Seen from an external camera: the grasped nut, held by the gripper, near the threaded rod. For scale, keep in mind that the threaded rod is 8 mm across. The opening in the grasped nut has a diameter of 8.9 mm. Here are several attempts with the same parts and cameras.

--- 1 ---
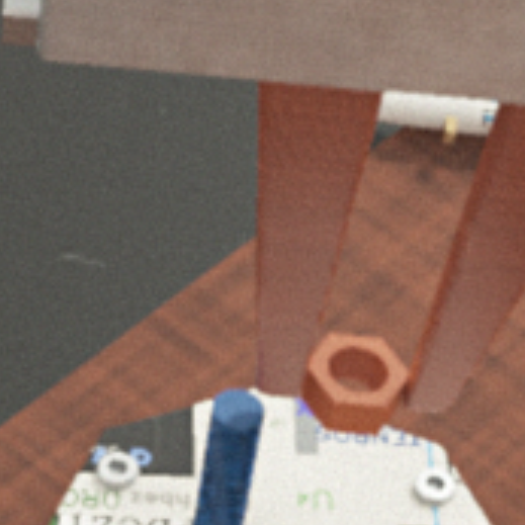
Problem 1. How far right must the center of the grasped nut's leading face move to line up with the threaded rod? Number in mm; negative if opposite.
-15.1

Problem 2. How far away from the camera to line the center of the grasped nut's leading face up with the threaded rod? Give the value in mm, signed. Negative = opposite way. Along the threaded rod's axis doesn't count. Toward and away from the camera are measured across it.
-3.6
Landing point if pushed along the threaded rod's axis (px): (346, 410)
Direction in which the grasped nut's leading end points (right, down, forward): [-0.12, 0.61, 0.78]

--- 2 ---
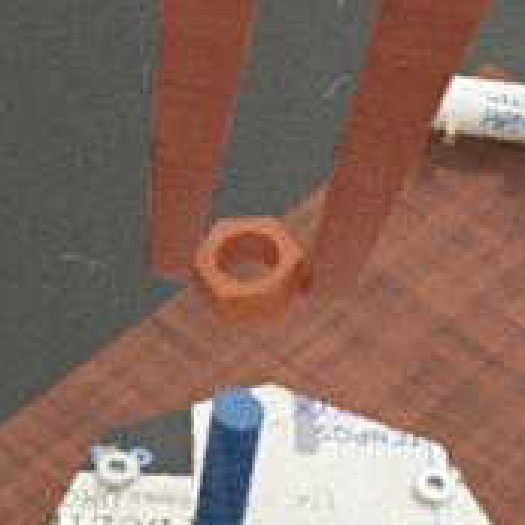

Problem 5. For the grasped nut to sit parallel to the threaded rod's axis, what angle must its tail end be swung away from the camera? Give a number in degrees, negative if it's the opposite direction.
+8

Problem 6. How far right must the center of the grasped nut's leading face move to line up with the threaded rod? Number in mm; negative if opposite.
+1.3

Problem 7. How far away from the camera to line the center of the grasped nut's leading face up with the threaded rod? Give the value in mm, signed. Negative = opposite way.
-0.5
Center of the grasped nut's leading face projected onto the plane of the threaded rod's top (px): (229, 404)
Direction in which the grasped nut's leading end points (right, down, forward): [0.10, 0.52, 0.85]

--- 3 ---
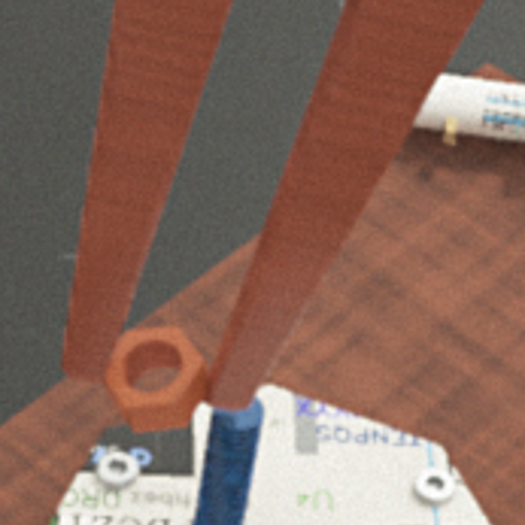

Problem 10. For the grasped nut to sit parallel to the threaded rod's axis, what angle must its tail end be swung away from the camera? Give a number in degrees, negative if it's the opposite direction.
+10

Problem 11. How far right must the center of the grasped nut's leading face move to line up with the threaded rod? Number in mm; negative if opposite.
+11.3
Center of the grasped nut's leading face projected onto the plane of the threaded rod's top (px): (159, 402)
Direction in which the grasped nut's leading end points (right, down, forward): [0.20, 0.49, 0.85]
